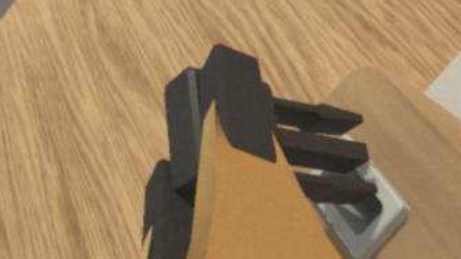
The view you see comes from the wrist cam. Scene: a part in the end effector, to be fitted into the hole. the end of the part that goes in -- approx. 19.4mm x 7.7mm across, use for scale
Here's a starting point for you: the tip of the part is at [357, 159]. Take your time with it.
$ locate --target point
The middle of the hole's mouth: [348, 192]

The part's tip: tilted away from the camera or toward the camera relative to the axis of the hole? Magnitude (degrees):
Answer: Toward, 1°
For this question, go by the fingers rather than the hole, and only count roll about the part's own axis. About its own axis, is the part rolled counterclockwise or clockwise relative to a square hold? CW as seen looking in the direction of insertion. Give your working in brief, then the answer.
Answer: Across its tip, its midline runs from [350, 121] to [365, 199]
Square in the fingers, that would run from [337, 135] to [379, 184]
So it's rolled about 32° clockwise
Final answer: Clockwise
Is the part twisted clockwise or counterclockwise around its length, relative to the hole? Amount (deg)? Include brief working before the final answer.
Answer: Across its tip, its midline runs from [350, 121] to [365, 199]
Matched to the hole, that would run from [337, 135] to [379, 184]
So it's rolled about 32° clockwise
Final answer: Clockwise, 32°
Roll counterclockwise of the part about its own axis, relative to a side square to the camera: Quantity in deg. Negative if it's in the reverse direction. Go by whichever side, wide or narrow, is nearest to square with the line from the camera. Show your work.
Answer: Across its tip, its midline runs from [350, 121] to [365, 199]
Square to the camera, that would run from [364, 117] to [351, 201]
So it's rolled about 29° counterclockwise
Final answer: 29
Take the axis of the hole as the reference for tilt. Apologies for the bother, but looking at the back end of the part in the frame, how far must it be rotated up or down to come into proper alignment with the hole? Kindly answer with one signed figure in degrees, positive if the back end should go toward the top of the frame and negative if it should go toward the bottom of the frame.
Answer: +16°
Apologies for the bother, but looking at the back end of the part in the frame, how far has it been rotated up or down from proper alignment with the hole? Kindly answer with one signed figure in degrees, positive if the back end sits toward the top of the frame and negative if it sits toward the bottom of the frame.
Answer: -16°
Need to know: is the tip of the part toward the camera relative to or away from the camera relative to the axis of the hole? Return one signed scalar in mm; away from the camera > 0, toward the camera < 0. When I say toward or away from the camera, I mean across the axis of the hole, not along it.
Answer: -1.9
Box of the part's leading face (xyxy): [338, 113, 378, 205]
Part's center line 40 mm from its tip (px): [195, 131]
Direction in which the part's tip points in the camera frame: [0.85, 0.19, 0.49]
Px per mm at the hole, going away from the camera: 3.4
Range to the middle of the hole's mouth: 20.9 cm
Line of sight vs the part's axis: 49°
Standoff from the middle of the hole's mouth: 4.4 mm
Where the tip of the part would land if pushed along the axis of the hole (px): [371, 167]
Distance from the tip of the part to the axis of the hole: 7.2 mm
